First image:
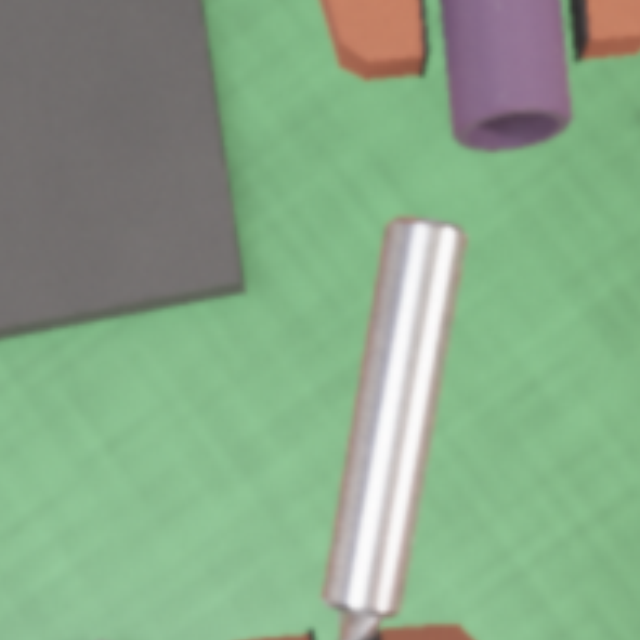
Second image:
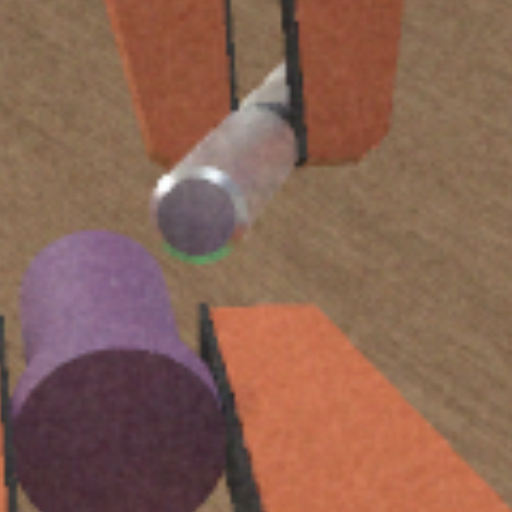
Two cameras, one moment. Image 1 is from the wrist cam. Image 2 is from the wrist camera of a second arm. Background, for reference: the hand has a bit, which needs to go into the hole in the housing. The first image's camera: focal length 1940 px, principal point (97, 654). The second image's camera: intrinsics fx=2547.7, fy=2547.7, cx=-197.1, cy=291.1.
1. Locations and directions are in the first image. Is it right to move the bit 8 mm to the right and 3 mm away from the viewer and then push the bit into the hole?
No. Tilt the bit's back end 16° to the right and 10° toward the viewer, pivoting on its leading end. Then make that move, and push it straight in.
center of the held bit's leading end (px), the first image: (428, 222)
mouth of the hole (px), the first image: (512, 131)
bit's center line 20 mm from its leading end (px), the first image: (388, 451)
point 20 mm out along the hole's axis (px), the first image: (534, 352)
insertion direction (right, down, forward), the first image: [-0.07, -0.99, 0.11]
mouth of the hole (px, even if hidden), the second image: (92, 296)
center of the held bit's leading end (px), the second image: (196, 216)
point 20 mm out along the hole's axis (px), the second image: (74, 197)
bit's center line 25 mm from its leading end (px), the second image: (240, 165)
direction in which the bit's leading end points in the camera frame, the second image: [-0.29, 0.20, -0.94]
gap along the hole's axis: 8 mm
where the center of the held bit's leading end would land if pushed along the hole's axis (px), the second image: (209, 259)
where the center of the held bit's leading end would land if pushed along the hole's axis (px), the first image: (419, 130)
